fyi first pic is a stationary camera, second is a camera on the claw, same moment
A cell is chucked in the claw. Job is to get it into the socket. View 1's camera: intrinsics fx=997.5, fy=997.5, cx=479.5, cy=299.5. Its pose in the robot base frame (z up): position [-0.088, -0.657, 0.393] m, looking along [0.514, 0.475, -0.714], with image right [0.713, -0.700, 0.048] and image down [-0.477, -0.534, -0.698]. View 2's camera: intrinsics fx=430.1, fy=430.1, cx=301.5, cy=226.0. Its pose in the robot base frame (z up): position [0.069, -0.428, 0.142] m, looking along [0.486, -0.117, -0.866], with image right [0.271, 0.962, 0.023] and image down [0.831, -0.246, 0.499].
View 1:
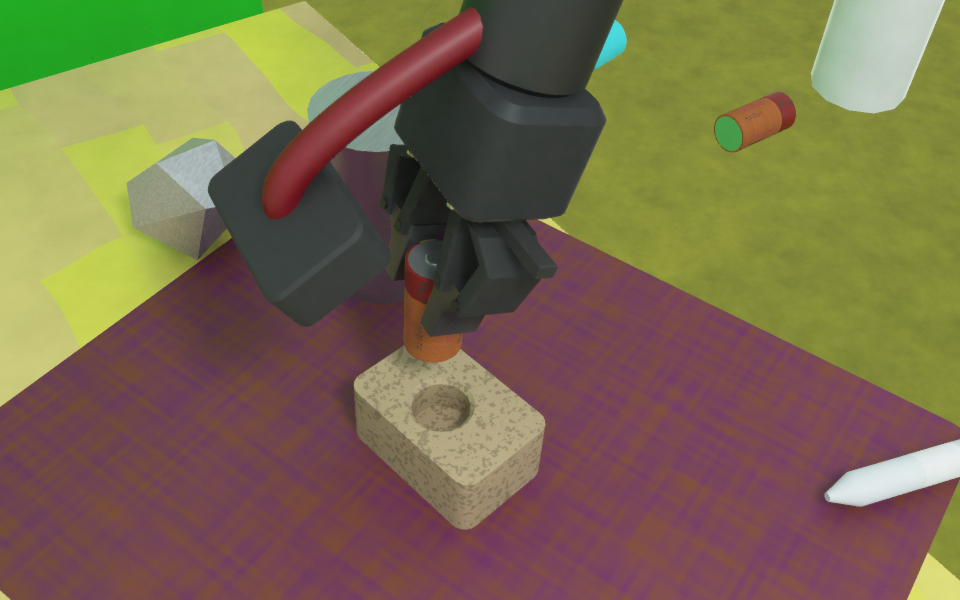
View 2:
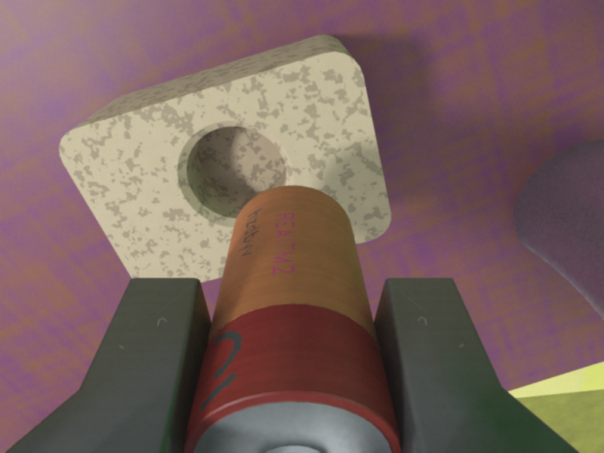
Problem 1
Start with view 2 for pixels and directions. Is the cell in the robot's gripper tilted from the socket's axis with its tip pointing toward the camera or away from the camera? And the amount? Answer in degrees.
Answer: Toward, 1.0°

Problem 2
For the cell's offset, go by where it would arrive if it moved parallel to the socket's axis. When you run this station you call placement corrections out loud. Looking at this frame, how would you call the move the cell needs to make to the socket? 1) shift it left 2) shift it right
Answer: 1

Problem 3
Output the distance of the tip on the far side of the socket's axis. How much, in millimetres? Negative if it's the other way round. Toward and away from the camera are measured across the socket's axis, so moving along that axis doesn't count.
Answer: 0.5

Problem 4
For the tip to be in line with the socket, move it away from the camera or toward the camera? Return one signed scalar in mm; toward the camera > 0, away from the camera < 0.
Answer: 0.5

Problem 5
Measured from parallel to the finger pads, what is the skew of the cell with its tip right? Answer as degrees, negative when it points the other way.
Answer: 0.0
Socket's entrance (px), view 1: (441, 404)
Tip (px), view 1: (432, 341)
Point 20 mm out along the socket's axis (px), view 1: (442, 375)
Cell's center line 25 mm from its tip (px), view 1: (434, 301)
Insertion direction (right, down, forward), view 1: [-0.05, 0.70, 0.71]
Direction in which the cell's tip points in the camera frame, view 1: [-0.06, 0.70, 0.71]
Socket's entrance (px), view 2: (236, 178)
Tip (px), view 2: (293, 238)
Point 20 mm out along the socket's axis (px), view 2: (226, 213)
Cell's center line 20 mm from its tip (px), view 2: (292, 299)
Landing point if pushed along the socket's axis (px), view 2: (292, 187)
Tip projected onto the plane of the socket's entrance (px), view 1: (432, 379)

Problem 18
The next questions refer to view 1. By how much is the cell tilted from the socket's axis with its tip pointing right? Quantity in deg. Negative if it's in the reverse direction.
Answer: -1.0
